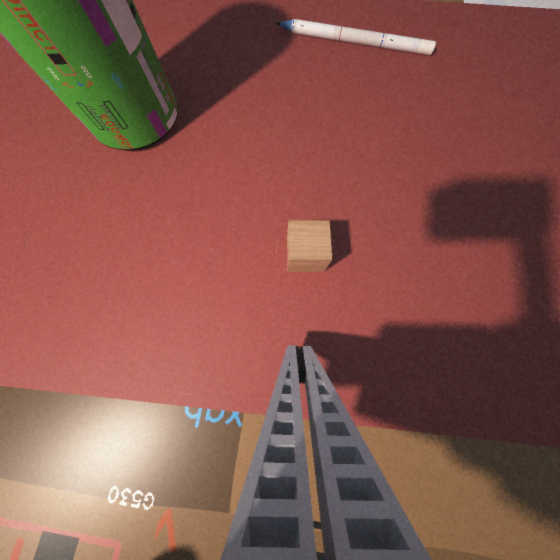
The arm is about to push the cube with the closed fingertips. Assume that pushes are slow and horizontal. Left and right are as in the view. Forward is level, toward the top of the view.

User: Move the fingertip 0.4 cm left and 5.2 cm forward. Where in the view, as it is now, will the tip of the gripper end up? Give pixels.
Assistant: (289, 257)

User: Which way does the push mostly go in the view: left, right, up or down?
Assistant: up

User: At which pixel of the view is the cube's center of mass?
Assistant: (307, 247)

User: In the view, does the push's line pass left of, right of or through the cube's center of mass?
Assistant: Left of it

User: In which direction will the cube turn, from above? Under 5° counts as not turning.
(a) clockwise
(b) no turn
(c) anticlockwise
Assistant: a

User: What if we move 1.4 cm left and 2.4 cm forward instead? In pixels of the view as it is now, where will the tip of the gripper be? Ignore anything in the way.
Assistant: (272, 306)
